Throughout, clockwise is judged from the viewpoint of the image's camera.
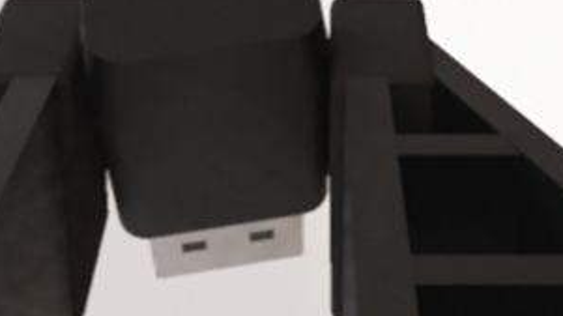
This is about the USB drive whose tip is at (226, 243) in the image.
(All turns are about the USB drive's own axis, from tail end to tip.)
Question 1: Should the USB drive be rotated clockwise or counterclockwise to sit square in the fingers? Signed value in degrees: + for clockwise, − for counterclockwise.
10

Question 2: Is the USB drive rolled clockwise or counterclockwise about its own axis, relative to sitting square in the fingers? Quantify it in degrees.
Counterclockwise, 10°

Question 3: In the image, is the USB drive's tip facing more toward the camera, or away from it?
Away
